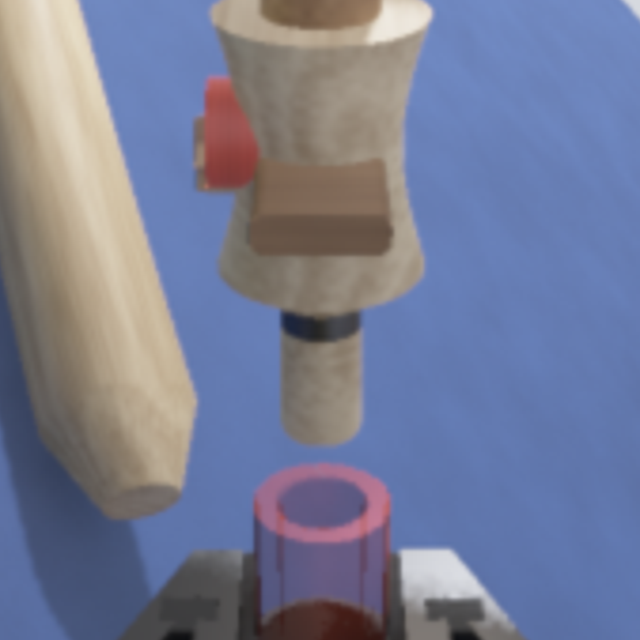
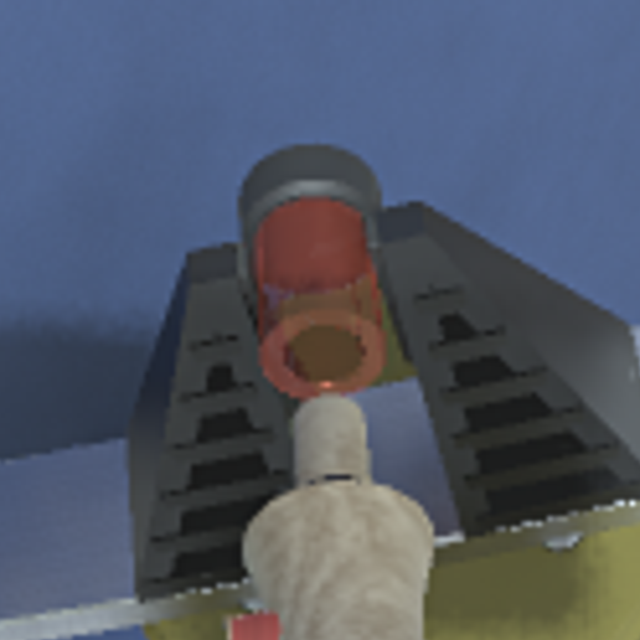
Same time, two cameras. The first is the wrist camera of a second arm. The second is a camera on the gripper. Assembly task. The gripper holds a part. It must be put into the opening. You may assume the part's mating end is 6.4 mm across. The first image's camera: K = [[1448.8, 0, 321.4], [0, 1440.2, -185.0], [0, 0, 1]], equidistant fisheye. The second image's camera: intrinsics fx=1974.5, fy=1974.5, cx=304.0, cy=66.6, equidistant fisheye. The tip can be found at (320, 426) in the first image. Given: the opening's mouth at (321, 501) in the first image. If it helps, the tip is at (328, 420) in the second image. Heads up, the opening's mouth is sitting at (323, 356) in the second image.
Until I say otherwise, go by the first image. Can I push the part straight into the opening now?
Yes. It's lined up and straight, so guide it straight in.

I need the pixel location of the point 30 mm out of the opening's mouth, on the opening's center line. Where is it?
(321, 182)

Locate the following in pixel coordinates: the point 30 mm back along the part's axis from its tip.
(320, 83)

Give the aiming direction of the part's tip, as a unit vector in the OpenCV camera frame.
[0.00, 0.99, 0.17]

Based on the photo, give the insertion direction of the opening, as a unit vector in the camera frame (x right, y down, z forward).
[0.00, 0.99, 0.17]

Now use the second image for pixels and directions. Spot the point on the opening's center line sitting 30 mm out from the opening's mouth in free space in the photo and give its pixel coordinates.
(344, 606)

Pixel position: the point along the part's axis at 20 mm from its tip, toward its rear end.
(342, 590)

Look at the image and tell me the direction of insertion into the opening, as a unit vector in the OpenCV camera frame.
[-0.05, -0.55, 0.83]

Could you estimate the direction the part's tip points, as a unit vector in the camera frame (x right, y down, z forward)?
[-0.05, -0.55, 0.83]

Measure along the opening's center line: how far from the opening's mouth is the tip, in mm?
8.1 mm

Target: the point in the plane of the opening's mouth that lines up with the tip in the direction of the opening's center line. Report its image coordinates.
(323, 358)

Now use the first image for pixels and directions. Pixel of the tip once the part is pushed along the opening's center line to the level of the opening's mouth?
(320, 503)
